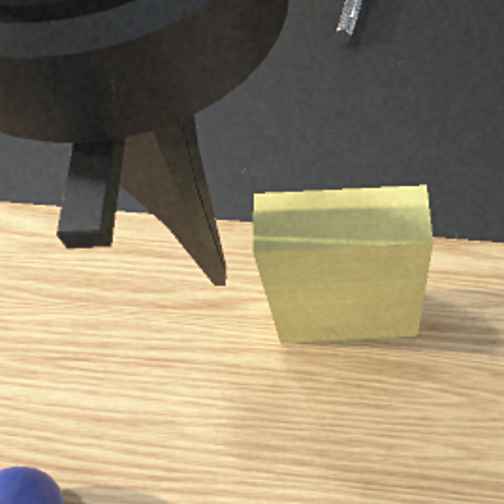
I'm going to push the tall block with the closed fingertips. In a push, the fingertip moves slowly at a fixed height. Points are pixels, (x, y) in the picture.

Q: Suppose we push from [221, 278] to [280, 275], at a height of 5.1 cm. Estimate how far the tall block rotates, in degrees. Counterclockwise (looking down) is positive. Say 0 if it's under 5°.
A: 0
